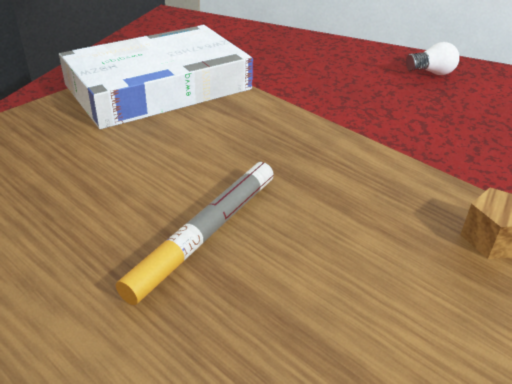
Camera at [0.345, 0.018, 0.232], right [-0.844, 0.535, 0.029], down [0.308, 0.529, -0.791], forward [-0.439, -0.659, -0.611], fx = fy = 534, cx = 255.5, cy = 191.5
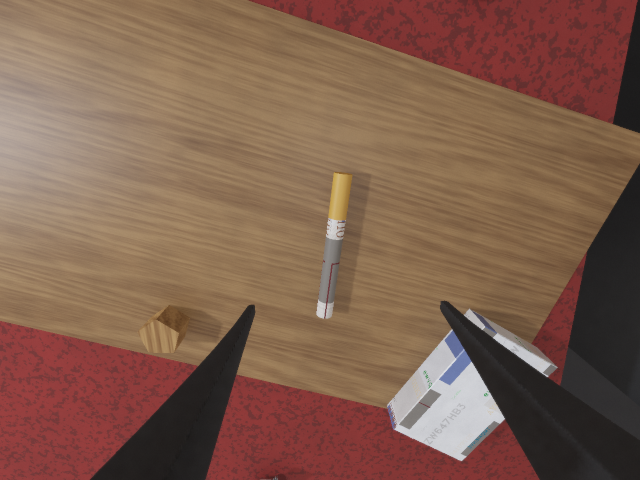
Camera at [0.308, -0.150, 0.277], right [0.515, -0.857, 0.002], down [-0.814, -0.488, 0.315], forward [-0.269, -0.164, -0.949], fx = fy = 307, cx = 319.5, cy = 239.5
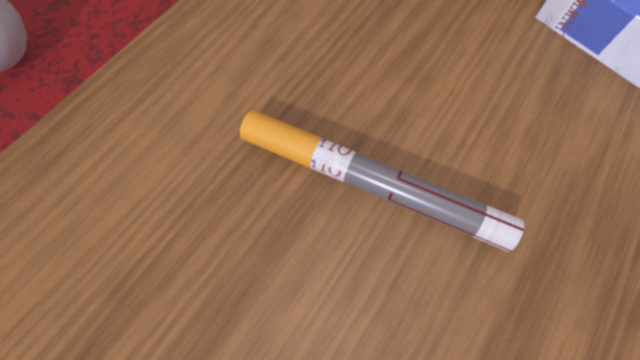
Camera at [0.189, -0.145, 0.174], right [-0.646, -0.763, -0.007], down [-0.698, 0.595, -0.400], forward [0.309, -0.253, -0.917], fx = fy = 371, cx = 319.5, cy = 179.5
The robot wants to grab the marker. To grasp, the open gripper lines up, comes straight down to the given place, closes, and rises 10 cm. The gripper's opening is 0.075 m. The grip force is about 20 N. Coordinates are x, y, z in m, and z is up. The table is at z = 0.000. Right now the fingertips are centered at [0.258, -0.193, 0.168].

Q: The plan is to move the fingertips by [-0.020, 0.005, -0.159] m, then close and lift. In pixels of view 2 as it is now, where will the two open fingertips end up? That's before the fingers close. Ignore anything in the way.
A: [274, 230] and [356, 228]

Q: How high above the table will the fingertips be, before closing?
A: 0.009 m

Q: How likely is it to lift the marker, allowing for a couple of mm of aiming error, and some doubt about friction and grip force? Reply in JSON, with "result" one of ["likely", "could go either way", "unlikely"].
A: {"result": "could go either way"}

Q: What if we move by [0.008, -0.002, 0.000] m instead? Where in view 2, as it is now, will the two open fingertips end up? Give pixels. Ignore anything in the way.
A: [268, 294] and [456, 290]

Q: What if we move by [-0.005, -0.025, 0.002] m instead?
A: [302, 347] and [481, 343]

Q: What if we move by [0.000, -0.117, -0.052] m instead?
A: [437, 349] and [557, 347]

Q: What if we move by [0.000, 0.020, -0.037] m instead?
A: [234, 252] and [381, 249]
